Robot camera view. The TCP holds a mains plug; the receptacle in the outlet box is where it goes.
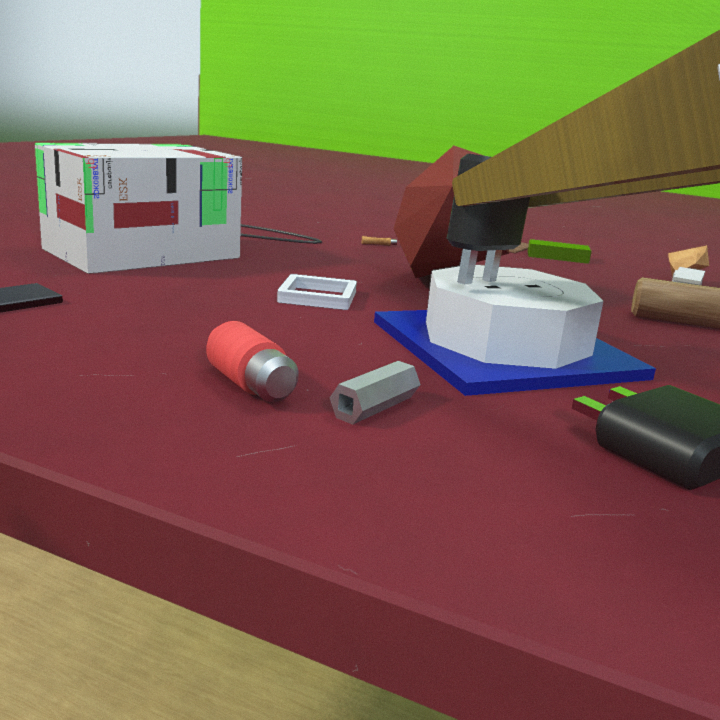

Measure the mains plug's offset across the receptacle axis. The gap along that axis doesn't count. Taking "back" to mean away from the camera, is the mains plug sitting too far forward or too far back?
too far forward

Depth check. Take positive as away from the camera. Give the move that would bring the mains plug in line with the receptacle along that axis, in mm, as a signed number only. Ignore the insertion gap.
+10.3

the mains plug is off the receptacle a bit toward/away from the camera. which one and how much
toward, 10.3 mm

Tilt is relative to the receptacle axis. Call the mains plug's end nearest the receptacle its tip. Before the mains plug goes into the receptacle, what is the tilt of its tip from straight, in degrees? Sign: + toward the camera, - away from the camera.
+4°

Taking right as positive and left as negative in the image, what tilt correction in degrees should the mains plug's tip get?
3°

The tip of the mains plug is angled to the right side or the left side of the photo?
It is angled to the left side.

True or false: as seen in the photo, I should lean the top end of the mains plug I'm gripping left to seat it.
True

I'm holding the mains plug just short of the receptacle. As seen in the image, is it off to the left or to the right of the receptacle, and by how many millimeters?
To the left, 16.4 mm

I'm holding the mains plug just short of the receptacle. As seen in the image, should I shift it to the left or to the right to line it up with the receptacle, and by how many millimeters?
To the right, 16.4 mm

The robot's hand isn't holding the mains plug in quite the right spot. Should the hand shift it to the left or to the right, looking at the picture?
It should shift it to the right.
